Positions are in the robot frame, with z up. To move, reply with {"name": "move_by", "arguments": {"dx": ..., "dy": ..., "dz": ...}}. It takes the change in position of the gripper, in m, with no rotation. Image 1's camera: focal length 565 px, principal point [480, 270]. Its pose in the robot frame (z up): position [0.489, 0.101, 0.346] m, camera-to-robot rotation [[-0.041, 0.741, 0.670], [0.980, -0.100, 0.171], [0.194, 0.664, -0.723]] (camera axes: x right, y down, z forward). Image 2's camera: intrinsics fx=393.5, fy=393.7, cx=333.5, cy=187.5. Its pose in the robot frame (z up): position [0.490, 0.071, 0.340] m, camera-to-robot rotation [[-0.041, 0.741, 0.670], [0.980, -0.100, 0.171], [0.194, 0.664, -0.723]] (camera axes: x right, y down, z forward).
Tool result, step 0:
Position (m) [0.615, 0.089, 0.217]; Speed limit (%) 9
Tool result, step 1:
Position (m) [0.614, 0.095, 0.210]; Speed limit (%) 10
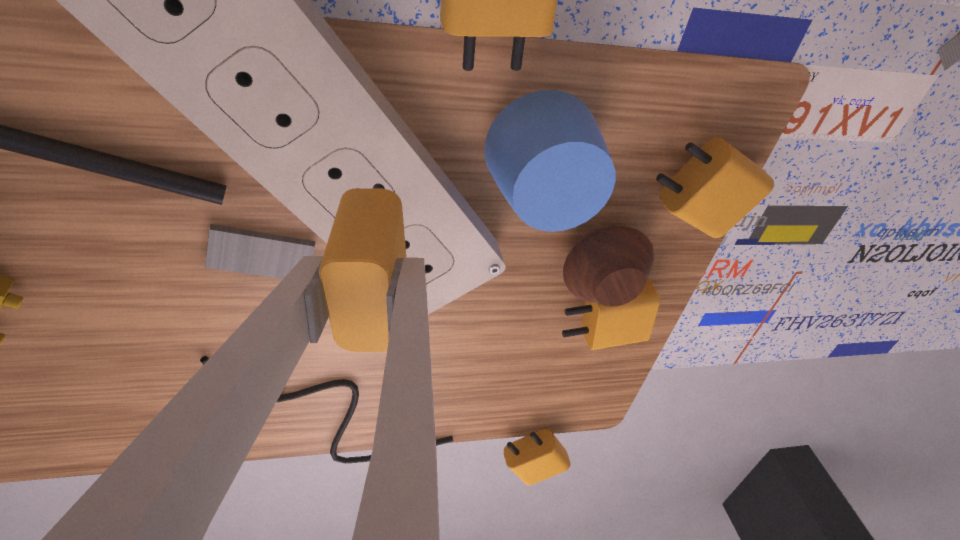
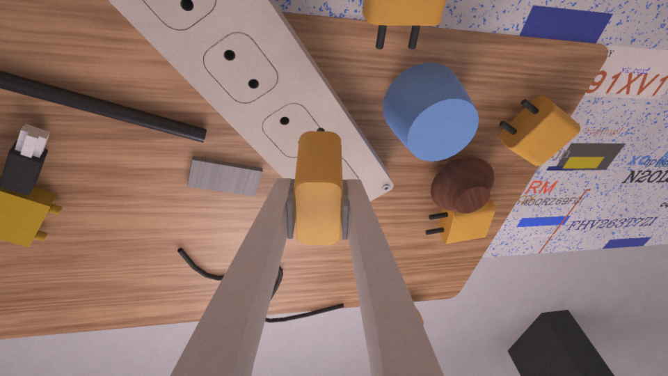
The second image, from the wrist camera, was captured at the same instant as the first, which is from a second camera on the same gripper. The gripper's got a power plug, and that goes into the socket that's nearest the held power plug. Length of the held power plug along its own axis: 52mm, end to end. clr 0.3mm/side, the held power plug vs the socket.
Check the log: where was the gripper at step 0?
[0.615, 0.089, 0.217]

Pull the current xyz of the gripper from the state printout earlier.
[0.614, 0.095, 0.210]
